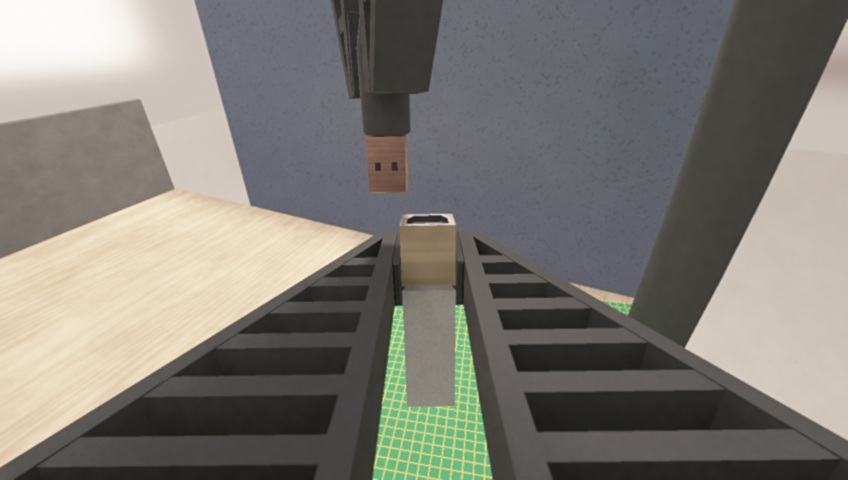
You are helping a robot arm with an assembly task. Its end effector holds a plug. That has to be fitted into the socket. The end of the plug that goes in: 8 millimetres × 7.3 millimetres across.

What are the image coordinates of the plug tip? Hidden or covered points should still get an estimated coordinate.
[390, 189]
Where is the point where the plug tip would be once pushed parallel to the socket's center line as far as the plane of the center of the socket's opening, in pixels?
[391, 214]
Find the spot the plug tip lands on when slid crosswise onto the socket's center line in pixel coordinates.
[426, 192]
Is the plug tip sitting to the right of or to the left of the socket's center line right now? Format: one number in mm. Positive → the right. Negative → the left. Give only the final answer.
-7.9
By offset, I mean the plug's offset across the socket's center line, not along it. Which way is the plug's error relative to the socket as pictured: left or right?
Left
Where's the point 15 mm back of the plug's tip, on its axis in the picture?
[386, 118]
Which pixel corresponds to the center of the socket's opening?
[427, 219]
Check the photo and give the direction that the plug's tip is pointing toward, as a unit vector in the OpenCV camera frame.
[0.02, 0.93, 0.37]
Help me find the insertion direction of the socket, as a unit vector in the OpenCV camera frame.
[0.02, 0.96, 0.28]
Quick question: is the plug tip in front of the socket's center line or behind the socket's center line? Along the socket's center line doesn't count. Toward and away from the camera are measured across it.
Behind
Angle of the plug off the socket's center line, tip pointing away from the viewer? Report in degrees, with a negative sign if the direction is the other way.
5.5
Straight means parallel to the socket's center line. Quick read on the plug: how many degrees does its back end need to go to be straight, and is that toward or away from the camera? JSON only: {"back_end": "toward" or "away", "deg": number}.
{"back_end": "away", "deg": 5.5}
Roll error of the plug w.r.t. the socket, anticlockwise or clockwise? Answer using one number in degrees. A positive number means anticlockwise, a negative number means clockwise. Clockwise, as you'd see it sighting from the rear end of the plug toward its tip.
-2.6
